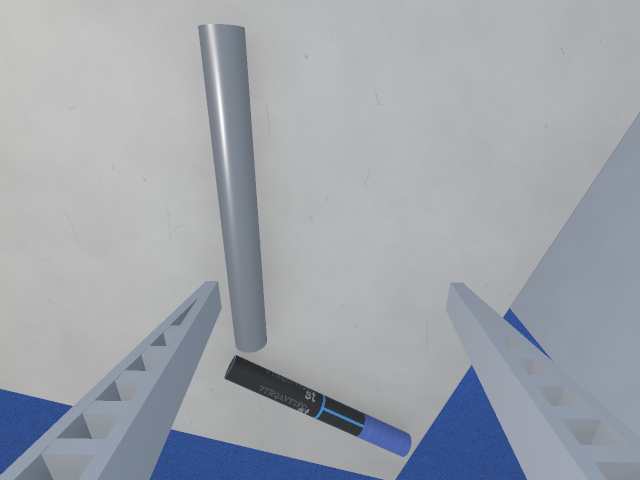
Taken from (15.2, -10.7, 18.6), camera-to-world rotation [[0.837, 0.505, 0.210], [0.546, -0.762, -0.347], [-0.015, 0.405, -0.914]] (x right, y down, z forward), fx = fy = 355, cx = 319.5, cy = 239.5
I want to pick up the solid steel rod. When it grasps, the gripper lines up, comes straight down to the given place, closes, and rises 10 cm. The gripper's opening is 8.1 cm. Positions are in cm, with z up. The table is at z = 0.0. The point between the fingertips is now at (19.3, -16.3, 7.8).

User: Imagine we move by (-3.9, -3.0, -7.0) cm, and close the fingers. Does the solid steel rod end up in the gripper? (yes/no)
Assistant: yes

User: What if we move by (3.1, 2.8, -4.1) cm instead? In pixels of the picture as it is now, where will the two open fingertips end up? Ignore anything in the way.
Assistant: (334, 234) and (514, 235)
